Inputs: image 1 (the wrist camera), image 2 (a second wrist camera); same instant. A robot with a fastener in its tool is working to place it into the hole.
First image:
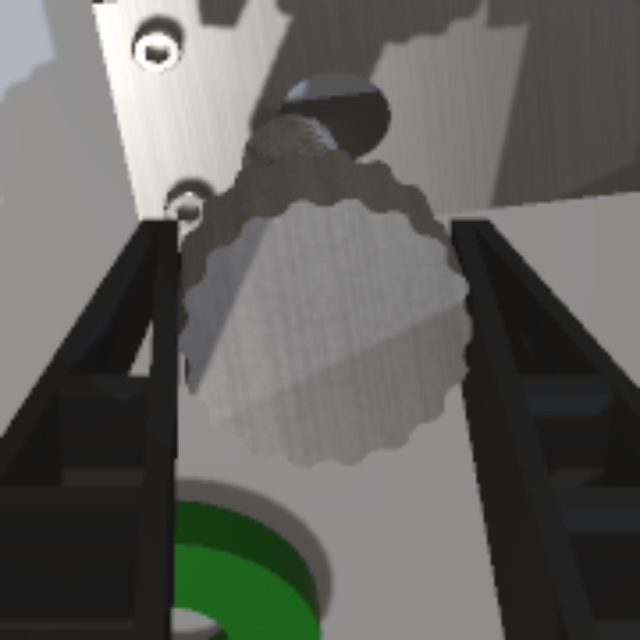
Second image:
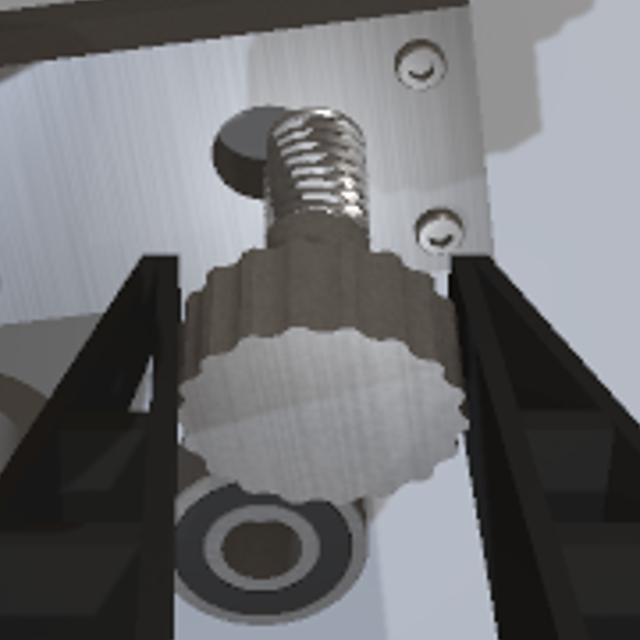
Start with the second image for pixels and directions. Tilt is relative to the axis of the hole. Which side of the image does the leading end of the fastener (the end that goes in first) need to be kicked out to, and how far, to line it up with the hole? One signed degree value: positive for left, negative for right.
4°

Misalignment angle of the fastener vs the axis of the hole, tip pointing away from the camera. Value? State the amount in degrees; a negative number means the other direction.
-12

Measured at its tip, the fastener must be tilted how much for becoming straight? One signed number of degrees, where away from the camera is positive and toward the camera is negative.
+12°

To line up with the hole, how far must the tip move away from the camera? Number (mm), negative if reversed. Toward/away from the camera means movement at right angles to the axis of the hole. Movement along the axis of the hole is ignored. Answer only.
2.7
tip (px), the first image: (289, 157)
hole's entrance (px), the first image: (334, 118)
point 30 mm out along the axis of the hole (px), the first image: (362, 348)
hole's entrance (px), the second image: (267, 153)
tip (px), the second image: (315, 140)
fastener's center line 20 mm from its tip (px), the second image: (318, 311)
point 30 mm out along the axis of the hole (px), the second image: (280, 369)
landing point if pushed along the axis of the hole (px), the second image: (314, 127)
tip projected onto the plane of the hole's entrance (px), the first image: (288, 143)
